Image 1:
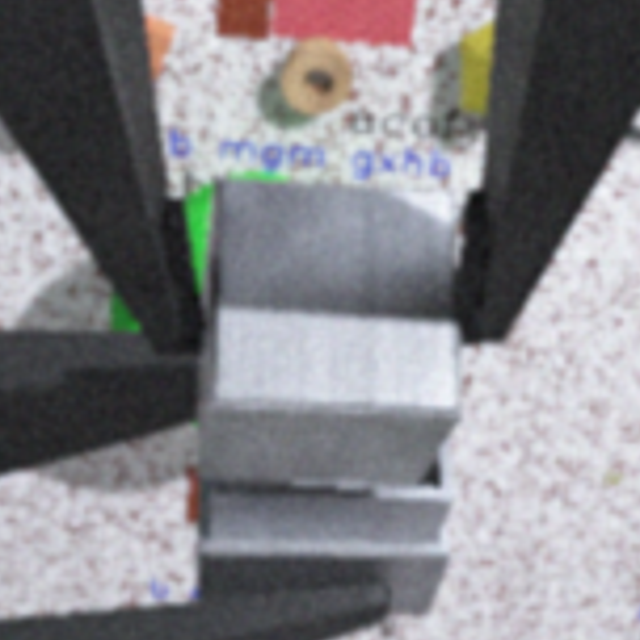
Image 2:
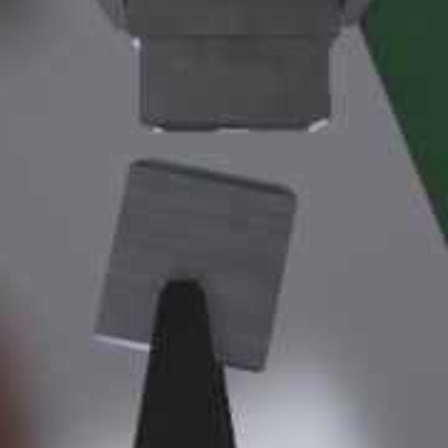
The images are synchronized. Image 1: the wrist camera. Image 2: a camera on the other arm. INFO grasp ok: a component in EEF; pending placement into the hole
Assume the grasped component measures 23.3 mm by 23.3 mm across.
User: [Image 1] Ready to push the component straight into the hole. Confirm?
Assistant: No. Tilt the component's back end 4 degrees left and 12 degrees farther from the camera, pivoting on its leading end. Move the component 2.9 mm right and 3.3 mm farther from the camera. Then guide it straight in.
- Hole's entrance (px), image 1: (331,393)
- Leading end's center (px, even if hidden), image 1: (307,380)
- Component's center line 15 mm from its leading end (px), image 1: (324,329)
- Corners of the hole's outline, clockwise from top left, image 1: (227,303), (429,310), (442,488), (224,483)
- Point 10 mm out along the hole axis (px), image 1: (340,345)
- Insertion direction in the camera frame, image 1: [-0.10, 0.50, 0.86]
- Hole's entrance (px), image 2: (235,127)
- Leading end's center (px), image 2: (216,173)
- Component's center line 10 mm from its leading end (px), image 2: (203,240)
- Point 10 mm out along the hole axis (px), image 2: (236,192)
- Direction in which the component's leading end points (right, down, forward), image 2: [0.20, -0.98, 0.08]
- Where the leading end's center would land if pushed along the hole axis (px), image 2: (216,125)
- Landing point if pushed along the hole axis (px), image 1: (302,413)
